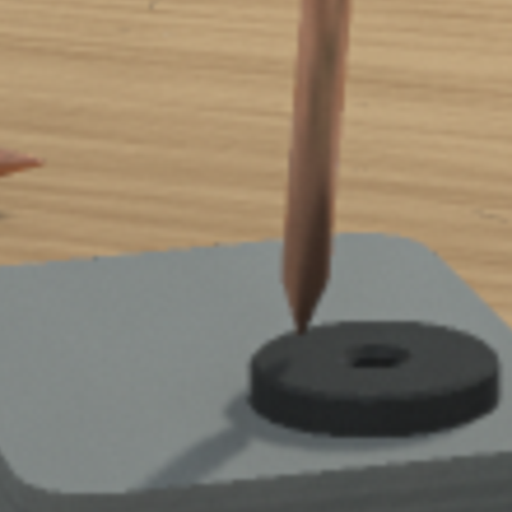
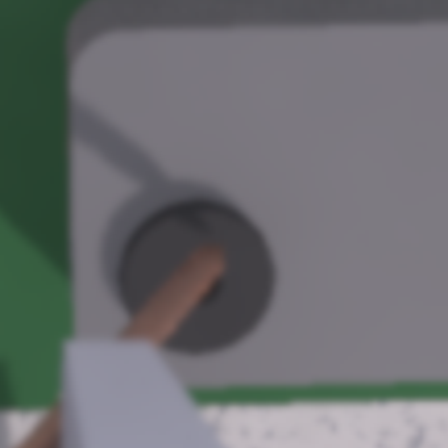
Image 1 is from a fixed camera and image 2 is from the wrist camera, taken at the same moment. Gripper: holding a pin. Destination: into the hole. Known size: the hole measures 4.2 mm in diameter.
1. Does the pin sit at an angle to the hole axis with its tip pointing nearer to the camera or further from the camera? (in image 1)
Further

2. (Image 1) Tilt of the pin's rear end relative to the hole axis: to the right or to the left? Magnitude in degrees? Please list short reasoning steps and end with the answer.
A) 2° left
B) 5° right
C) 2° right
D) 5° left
Tip at [300, 333]
20 mm back along its center line: [317, 118]
If it were straight, that would be at [295, 77]
The difference has a component of 21.2 px to the right
At about 13.54 px/mm, that's 21.2 / 13.54 = 1.6 mm
Its rear end leans asin(1.6 / 20) = 5° that way, so its tip points to the left
Answer: B

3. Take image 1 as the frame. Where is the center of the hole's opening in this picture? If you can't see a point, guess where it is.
[374, 356]

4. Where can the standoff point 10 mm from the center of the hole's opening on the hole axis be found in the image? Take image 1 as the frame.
[372, 229]

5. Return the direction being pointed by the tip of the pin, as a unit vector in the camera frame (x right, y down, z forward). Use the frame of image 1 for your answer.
[-0.05, 0.82, 0.57]

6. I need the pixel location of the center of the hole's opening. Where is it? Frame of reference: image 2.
[198, 283]

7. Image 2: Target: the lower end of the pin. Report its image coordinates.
[221, 246]

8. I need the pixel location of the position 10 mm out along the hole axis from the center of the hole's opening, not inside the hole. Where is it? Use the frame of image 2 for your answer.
[206, 312]

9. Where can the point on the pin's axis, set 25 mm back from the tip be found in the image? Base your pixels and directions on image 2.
[160, 315]

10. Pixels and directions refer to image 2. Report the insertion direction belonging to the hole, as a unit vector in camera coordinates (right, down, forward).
[-0.02, -0.37, 0.93]

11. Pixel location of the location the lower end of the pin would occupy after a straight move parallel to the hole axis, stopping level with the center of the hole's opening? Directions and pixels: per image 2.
[219, 242]

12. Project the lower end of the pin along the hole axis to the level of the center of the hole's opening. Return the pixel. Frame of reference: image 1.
[301, 353]

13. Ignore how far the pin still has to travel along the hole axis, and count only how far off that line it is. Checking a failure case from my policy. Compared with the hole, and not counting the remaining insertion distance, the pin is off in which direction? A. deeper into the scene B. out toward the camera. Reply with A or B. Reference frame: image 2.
B

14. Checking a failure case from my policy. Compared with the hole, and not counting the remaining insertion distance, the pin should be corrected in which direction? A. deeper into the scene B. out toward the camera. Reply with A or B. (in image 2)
A
